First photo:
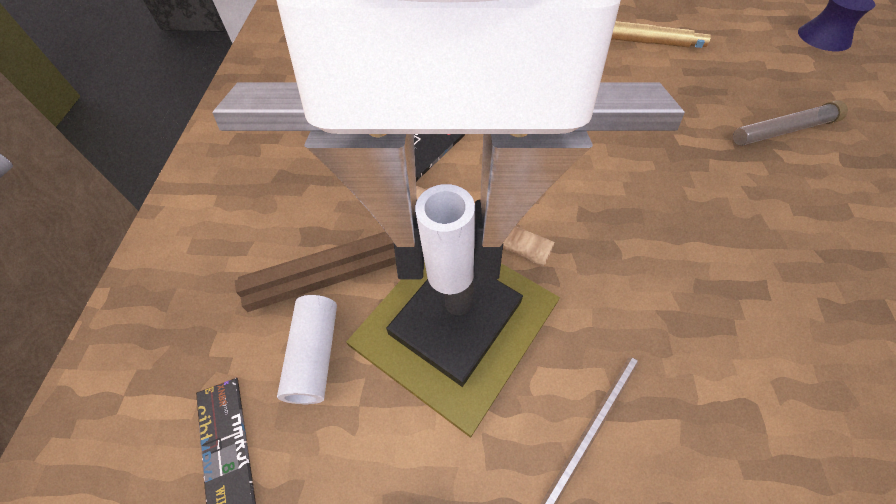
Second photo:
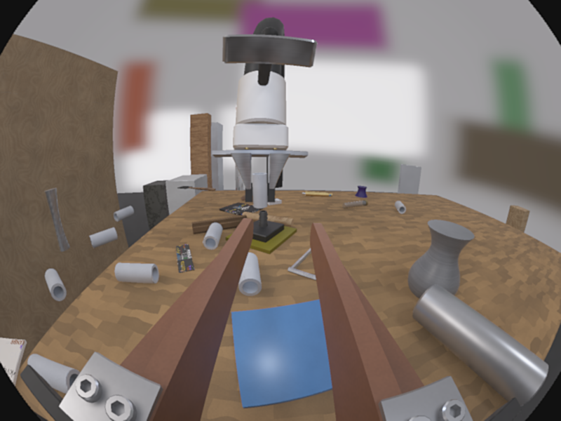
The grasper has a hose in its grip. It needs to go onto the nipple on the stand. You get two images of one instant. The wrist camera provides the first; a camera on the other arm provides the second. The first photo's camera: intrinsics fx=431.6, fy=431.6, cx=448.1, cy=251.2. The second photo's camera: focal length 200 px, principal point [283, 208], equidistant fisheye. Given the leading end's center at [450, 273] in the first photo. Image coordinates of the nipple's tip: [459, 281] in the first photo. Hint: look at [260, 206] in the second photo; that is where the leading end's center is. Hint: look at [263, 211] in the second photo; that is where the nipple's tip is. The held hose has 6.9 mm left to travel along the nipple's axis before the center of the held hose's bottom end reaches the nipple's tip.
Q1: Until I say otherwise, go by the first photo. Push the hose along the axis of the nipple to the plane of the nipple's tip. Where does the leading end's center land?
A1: [450, 282]
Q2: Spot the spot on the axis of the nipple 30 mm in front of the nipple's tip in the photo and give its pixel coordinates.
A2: [460, 238]
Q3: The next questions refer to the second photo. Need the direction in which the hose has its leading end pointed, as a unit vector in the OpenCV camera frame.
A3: [0.01, 0.95, 0.31]
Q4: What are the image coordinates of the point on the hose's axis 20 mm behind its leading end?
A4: [259, 190]
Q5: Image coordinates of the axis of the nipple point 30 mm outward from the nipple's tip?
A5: [263, 188]
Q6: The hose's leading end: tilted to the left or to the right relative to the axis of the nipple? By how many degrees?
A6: Right, 2 degrees
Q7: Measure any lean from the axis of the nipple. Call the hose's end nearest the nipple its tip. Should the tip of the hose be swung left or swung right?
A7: It should be swung left.
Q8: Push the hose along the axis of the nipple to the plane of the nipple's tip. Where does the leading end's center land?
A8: [260, 211]
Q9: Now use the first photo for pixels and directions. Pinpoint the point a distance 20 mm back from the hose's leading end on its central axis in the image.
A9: [448, 245]
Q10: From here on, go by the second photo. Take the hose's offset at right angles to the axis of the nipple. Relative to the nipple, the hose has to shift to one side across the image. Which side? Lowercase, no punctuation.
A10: right
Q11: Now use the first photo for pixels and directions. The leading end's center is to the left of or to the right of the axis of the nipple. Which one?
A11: Left
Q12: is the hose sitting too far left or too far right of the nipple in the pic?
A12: too far left
